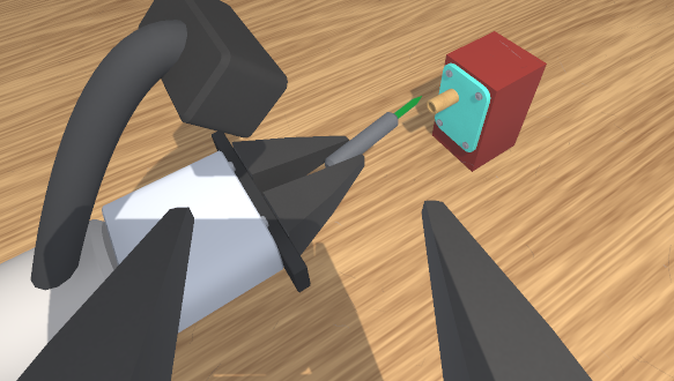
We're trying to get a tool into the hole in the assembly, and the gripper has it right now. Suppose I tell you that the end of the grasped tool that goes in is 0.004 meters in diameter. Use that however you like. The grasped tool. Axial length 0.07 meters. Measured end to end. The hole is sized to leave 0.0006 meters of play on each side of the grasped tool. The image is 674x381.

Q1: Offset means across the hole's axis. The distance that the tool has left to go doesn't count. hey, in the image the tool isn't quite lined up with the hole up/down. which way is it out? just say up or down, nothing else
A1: up
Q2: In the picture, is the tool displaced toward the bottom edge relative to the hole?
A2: No
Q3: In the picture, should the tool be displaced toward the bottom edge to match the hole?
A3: Yes
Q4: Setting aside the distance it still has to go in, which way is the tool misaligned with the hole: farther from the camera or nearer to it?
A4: Nearer
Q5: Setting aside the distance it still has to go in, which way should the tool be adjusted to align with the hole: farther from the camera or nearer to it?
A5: Farther
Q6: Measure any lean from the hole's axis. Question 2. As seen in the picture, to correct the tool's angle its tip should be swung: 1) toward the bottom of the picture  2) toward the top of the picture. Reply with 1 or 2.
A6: 1
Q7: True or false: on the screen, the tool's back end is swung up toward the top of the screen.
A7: False
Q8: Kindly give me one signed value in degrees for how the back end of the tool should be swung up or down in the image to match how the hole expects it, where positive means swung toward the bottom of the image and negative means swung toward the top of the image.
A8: -9°
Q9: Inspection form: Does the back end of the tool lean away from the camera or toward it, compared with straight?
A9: The back end leans 6° toward the camera.
